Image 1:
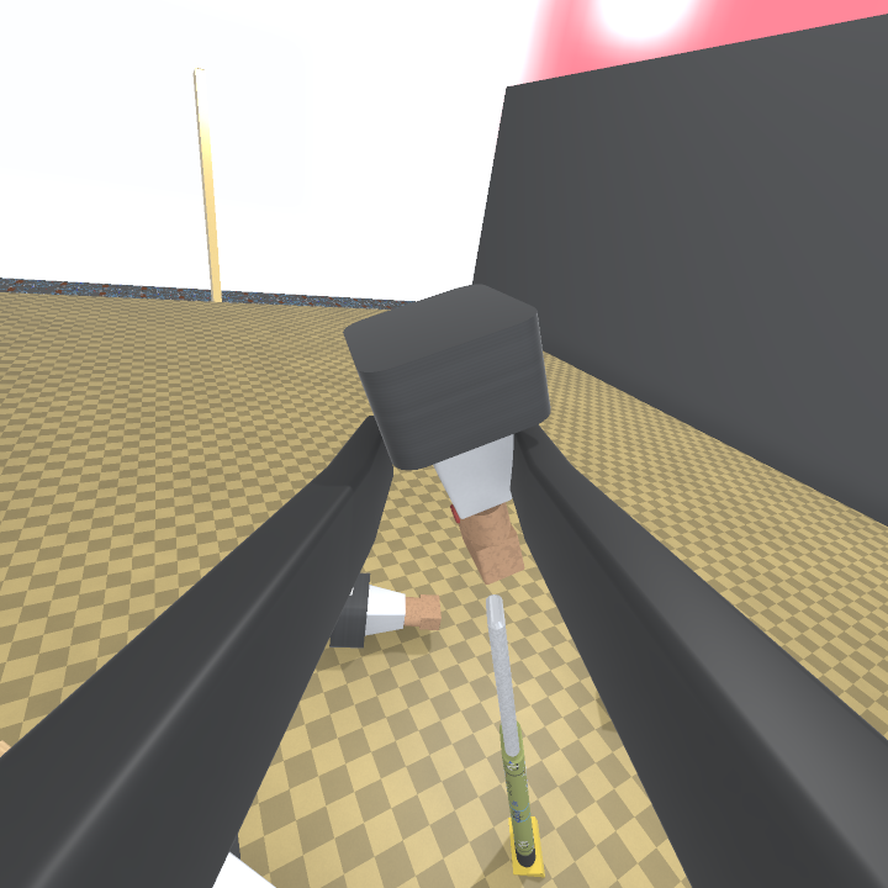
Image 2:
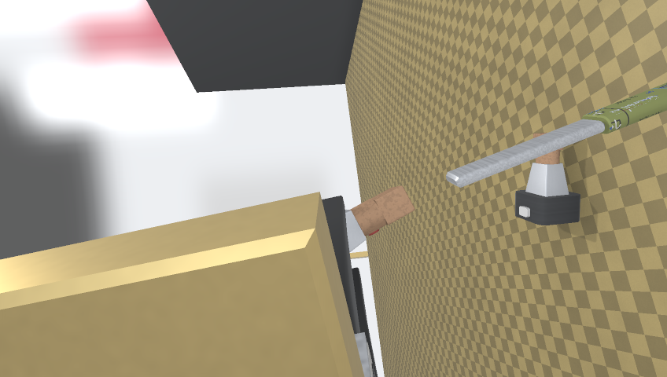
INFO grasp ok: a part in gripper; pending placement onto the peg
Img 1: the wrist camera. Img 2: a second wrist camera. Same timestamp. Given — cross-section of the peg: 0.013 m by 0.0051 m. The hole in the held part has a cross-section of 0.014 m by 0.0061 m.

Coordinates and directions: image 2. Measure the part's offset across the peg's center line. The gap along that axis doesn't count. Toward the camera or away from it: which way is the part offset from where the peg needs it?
Toward
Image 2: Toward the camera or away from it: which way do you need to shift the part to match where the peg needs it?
Away
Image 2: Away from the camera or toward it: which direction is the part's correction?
Away from the camera.
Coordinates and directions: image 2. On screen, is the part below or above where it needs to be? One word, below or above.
above
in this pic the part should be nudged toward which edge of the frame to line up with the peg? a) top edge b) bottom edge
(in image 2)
b
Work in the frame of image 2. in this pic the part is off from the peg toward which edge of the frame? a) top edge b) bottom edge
a
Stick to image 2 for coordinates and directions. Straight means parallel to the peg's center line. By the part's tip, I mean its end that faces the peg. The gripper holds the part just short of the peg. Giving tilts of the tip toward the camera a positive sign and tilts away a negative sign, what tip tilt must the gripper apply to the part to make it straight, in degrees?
+2°
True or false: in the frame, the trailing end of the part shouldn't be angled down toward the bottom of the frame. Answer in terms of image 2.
True
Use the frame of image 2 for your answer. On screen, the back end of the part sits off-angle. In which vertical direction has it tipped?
Down
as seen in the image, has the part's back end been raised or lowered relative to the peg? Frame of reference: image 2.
it's been lowered.
